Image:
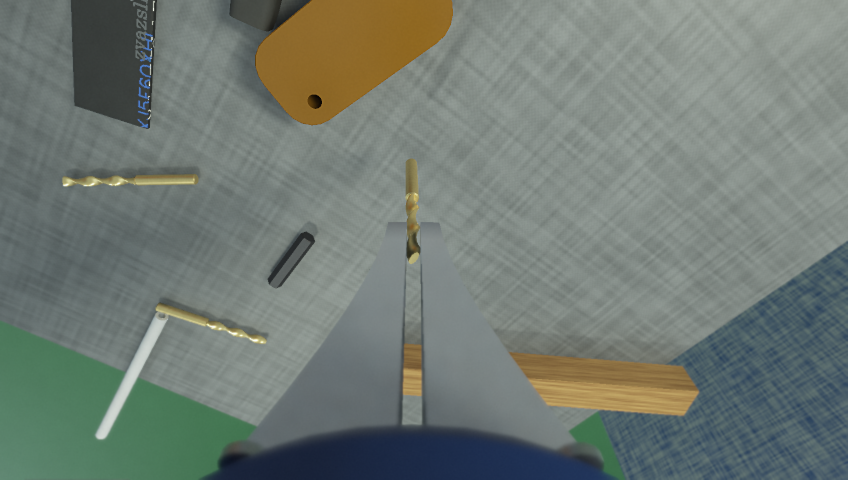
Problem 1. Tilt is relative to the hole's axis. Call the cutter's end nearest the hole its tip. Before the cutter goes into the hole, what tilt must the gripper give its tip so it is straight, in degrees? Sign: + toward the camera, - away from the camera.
-4°
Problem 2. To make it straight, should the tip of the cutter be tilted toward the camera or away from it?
The tip should be tilted 4° away from the camera.
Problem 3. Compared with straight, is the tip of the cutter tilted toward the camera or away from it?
The tip is tilted 4° toward the camera.
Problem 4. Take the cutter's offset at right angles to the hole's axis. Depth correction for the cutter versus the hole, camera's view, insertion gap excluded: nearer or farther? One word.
nearer
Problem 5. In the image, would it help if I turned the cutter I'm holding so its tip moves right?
Yes
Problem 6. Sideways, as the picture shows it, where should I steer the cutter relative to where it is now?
Further left
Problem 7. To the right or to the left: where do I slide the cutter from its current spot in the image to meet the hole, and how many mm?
To the left, 39.2 mm
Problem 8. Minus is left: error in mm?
39.2 mm
